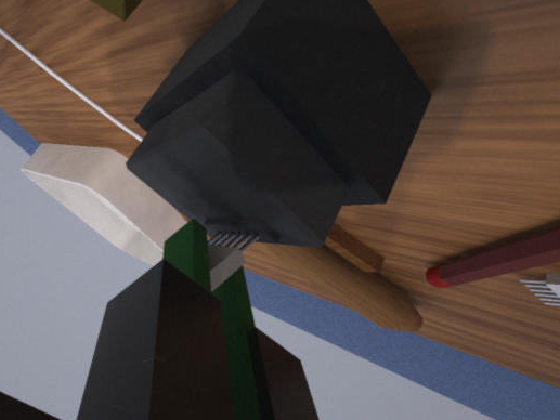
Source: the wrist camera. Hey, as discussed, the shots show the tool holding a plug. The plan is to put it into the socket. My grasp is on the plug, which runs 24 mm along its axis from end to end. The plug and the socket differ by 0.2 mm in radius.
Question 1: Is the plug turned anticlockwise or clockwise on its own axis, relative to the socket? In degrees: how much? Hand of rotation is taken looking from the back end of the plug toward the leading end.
0°
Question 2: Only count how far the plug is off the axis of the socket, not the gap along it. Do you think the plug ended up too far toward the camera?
Yes
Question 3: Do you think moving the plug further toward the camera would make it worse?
Yes
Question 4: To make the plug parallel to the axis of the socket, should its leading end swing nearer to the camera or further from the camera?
Nearer
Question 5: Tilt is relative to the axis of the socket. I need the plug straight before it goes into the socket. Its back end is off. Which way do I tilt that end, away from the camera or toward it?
Away from the camera.
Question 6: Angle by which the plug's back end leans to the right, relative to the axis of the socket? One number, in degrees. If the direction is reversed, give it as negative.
-18
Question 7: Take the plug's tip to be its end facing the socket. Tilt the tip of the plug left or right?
Left
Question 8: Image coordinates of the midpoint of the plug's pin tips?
(237, 234)
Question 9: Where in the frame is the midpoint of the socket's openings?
(236, 232)
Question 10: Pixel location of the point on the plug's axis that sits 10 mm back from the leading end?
(213, 254)
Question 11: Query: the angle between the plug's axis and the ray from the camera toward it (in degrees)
61
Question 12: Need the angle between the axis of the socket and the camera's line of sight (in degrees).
71
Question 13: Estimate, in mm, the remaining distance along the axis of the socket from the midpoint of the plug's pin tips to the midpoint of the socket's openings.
2 mm
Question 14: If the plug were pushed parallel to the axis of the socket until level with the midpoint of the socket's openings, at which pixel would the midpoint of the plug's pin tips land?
(239, 230)
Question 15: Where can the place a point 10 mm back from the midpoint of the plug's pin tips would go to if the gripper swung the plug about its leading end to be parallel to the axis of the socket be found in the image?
(221, 263)
